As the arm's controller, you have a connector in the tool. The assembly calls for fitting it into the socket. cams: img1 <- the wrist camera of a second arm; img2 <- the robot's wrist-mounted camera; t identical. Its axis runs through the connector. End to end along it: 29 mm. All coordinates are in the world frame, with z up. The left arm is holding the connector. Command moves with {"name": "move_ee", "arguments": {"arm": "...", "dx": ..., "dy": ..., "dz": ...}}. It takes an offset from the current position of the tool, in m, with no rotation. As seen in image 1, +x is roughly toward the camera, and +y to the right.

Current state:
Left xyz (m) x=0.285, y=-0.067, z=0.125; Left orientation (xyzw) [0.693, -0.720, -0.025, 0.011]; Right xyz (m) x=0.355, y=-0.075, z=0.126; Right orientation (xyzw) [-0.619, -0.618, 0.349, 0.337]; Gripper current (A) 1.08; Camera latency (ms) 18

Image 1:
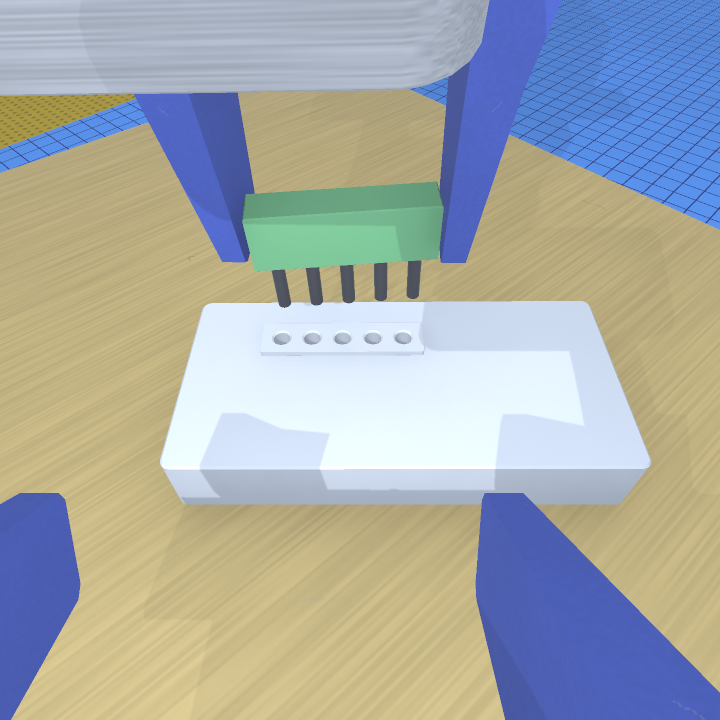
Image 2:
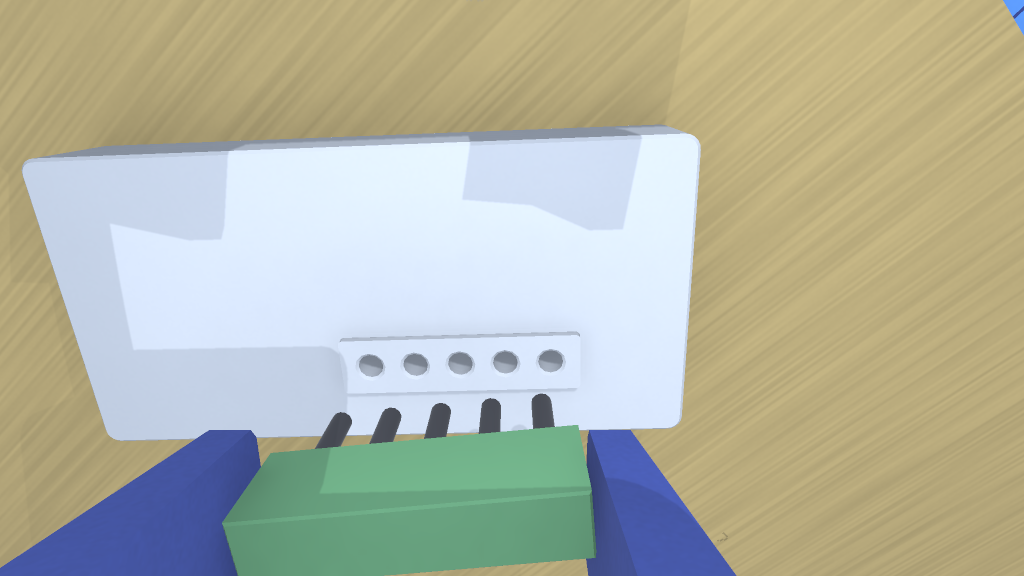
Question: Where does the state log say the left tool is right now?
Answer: x=0.285, y=-0.067, z=0.125

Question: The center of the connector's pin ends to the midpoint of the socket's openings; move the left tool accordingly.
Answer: {"name": "move_ee", "arguments": {"arm": "left", "dx": 0.002, "dy": -0.002, "dz": -0.012}}

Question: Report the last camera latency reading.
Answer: 18 ms
